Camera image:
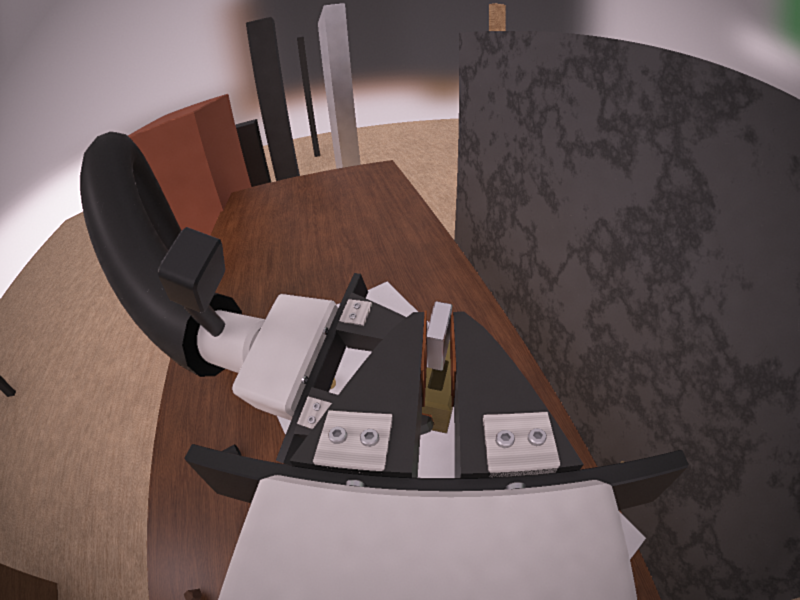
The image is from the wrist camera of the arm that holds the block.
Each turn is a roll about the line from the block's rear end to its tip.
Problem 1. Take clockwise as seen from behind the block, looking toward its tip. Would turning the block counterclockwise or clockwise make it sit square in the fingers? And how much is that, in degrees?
Counterclockwise, 12°
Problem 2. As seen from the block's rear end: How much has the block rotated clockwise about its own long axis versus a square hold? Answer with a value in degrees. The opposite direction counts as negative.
+12
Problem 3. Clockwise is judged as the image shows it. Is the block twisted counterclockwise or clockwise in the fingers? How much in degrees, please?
Clockwise, 12°
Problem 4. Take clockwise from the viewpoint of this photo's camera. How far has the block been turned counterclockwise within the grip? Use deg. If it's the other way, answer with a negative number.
-12
